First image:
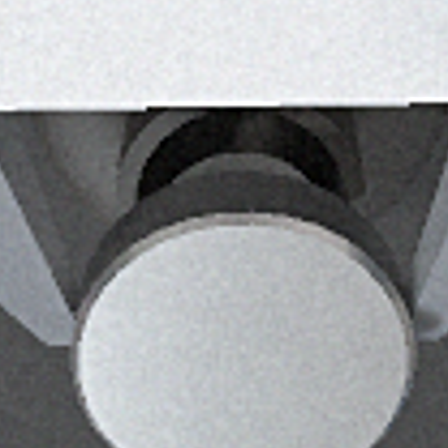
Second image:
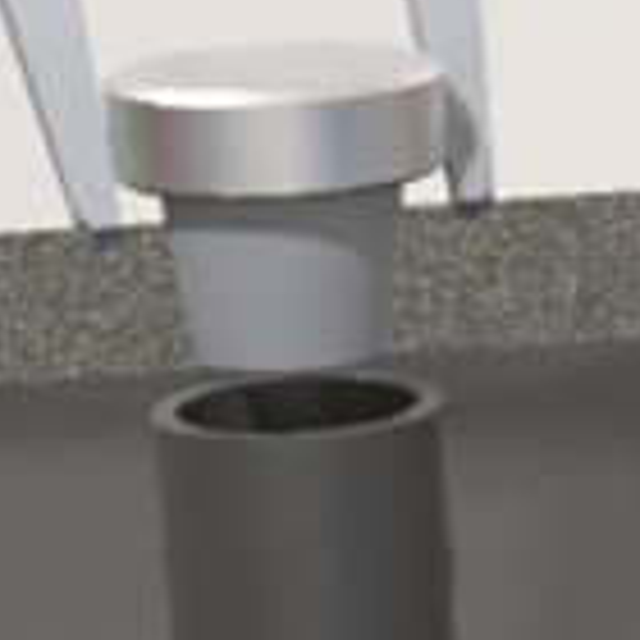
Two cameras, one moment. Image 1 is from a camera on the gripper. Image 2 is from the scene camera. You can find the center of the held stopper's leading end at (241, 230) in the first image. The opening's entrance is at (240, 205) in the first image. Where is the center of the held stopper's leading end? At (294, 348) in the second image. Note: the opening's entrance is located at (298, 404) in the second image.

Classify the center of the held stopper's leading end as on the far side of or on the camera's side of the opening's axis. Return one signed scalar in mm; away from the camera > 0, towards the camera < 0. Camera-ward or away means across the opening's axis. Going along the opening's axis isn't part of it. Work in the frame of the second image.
-0.3
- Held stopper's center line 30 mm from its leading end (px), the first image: (242, 354)
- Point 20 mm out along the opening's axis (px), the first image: (241, 278)
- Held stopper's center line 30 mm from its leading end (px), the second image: (274, 92)
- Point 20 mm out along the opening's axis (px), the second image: (285, 236)
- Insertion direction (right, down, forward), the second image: [0.01, 0.95, 0.31]
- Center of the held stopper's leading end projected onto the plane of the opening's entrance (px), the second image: (298, 405)
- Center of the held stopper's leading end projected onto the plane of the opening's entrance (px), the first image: (241, 207)
